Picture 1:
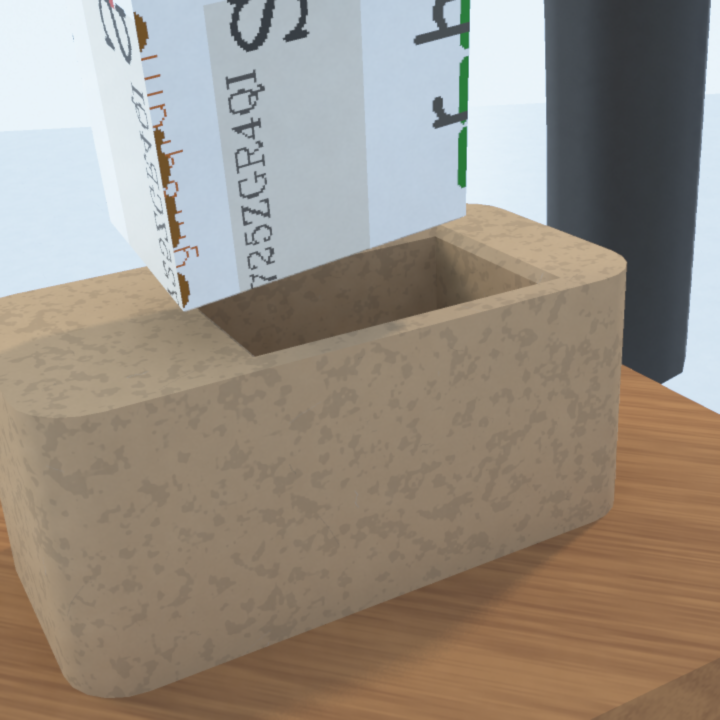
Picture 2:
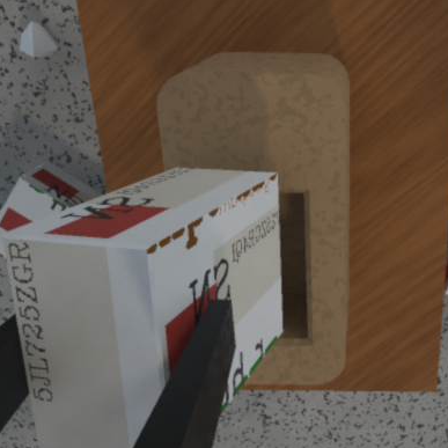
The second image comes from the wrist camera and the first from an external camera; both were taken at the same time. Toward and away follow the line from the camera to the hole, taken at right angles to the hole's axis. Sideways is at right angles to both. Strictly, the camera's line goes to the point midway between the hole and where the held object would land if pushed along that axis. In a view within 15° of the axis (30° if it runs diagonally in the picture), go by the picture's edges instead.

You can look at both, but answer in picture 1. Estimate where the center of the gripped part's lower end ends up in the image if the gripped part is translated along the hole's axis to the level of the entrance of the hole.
(293, 302)
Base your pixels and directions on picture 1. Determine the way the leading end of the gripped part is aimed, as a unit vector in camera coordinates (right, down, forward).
[0.04, 0.79, 0.61]
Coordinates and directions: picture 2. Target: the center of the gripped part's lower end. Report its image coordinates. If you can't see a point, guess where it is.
(231, 250)
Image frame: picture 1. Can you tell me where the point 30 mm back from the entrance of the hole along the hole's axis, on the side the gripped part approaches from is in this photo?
(350, 122)
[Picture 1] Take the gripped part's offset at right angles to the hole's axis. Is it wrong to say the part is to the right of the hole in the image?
Yes
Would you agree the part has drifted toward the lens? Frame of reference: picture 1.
Yes
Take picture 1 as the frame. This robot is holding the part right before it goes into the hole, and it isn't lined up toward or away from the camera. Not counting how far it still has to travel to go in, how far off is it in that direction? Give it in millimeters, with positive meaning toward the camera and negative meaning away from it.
+9 mm
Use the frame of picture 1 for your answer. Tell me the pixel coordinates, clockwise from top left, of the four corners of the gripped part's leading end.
(116, 225), (367, 150), (460, 218), (186, 311)
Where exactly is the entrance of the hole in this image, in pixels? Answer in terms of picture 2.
(251, 271)
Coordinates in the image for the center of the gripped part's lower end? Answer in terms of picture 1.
(287, 221)
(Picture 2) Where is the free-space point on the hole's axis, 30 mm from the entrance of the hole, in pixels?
(234, 315)
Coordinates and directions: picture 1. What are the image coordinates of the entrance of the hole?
(359, 280)
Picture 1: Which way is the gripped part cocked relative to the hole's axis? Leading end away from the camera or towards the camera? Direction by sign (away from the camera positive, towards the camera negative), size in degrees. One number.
13
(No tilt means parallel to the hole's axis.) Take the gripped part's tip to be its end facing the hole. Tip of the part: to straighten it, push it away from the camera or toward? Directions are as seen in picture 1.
Toward
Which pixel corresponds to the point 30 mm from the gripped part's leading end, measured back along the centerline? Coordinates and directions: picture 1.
(271, 58)
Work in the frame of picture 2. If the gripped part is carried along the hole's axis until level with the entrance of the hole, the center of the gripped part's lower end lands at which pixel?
(240, 232)
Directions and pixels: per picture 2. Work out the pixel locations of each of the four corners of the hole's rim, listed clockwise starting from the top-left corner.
(188, 193), (303, 194), (307, 341), (204, 340)
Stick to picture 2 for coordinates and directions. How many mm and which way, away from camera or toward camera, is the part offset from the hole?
13 mm toward the camera.
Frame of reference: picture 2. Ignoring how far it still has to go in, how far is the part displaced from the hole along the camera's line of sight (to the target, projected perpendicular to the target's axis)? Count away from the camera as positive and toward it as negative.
-13 mm
